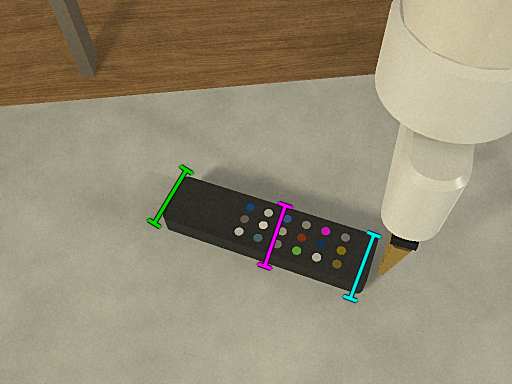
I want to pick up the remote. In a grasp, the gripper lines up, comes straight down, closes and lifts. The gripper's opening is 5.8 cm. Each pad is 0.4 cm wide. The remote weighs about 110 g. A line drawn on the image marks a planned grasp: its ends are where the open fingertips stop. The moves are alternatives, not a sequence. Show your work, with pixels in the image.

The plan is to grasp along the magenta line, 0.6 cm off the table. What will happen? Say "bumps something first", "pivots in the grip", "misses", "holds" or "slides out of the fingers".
Open fingertips: [264, 266] and [285, 205]
Way in: clear.
The fingers overlap it by 1.2 cm from their tips.
Width at the pads: 4.4 cm
Once gripped, the pads press on it head-on.
Weight: about 110 g
Center of mass: [268, 232], 0.6 cm horizontally from the middle of where it's gripped
The pads can hold that.
Answer: holds

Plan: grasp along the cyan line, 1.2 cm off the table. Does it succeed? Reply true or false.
Open fingertips: [350, 298] and [373, 234]
Way in: clear.
The fingers overlap it by 0.6 cm from their tips.
Width at the pads: 4.4 cm
Once gripped, the pads press on it head-on.
Weight: about 110 g
Center of mass: [268, 232], 7.9 cm horizontally from the middle of where it's gripped
The pads can hold that.
Answer: true
